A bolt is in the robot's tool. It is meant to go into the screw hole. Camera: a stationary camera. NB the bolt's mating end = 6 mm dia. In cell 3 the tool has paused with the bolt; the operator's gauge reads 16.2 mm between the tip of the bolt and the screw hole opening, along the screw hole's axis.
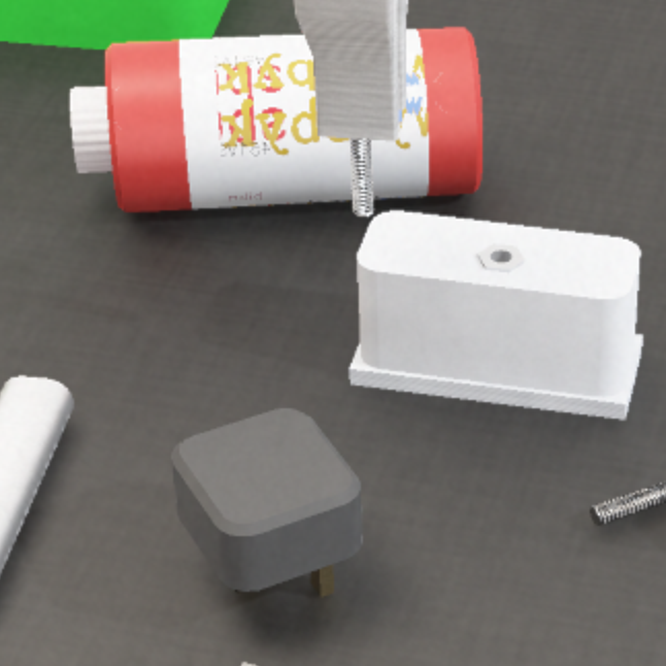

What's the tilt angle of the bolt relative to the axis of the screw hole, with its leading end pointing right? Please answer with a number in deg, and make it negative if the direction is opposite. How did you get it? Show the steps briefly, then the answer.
Leading end at (363, 211)
20 mm back along its center line: (360, 152)
If it were straight, that would be at (361, 150)
The difference has a component of 0.5 px left
At about 3.62 px/mm, that's 0.5 / 3.62 = 0.1 mm
Its upper end leans asin(0.1 / 20) = 0° that way
Final answer: 0
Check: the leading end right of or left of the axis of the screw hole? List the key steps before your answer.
Leading end at (363, 211), screw hole at (501, 256)
Gap along the axis ≈ 16.2 mm
Pushed straight in, it lands at (364, 258)
Its miss has a component of 136.4 px left
Scale that way ≈ 3.47 px/mm
Offset = 136.4 / 3.47 = 39.3 mm
Final answer: Left
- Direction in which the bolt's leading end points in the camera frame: [-0.03, 0.73, 0.68]
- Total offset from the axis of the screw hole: 39.3 mm
